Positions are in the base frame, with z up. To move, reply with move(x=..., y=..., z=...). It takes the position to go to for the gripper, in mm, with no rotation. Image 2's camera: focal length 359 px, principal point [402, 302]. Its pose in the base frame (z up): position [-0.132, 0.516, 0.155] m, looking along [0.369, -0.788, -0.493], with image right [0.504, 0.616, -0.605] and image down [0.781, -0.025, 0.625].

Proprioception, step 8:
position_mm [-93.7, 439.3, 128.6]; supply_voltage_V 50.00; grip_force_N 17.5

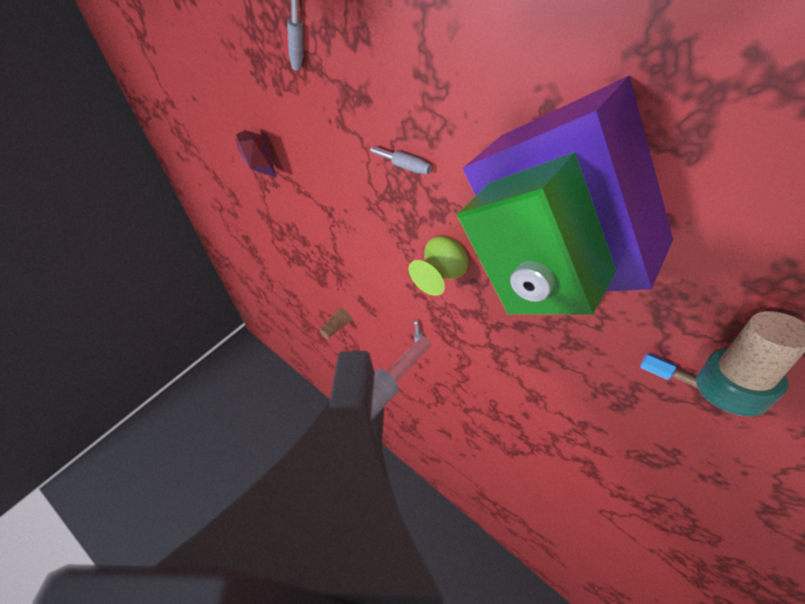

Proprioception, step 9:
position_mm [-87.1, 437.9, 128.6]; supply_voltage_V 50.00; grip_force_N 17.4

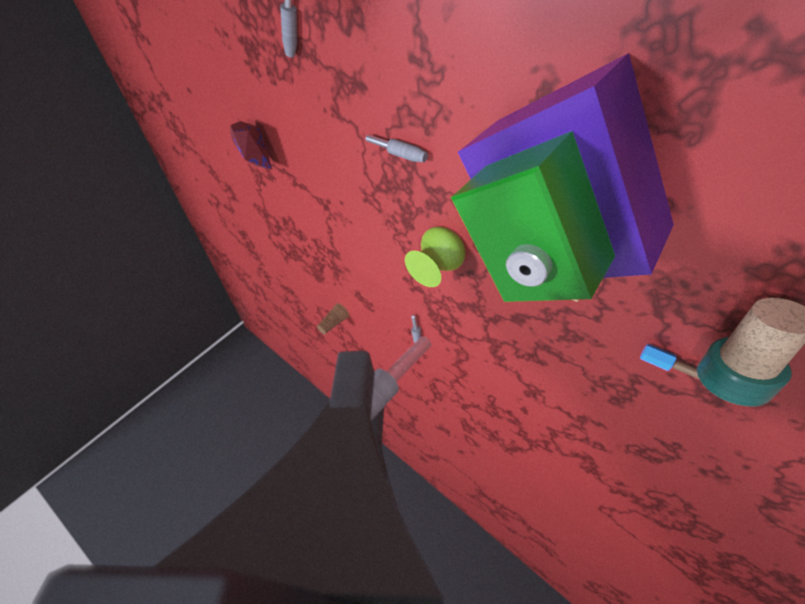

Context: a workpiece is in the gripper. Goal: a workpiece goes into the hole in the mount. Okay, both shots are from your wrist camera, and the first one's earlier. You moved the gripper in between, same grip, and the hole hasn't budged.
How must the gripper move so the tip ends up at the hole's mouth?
move(x=-81.3, y=446.8, z=86.9)

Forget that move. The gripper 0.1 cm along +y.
move(x=-87.1, y=438.9, z=128.6)

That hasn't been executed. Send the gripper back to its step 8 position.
move(x=-93.7, y=439.3, z=128.6)
